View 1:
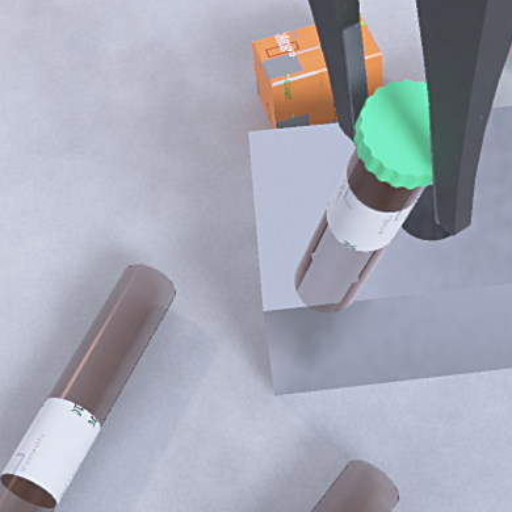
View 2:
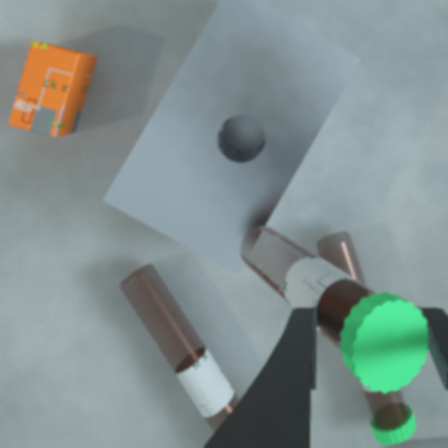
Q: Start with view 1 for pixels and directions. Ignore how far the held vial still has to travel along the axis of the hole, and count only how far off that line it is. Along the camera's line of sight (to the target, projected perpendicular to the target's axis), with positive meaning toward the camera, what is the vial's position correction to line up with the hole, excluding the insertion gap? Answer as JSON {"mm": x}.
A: {"mm": -31.4}
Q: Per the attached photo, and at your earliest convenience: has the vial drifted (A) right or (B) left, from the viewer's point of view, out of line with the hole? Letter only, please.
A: B
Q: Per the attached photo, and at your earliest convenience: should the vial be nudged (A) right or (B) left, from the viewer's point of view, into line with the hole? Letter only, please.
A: A
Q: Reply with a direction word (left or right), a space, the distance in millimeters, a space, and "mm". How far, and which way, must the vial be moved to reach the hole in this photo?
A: right 29.0 mm
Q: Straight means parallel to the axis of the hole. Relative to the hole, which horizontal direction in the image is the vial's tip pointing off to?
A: Left
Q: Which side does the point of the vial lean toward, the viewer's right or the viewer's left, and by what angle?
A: The viewer's left, 12°
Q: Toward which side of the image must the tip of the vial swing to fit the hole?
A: Right
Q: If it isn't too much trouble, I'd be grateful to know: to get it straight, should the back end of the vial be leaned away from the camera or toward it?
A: Away
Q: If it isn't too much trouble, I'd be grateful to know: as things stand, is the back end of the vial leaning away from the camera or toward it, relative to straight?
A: Toward
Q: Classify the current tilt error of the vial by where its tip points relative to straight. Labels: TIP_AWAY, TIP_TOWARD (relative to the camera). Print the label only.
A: TIP_AWAY
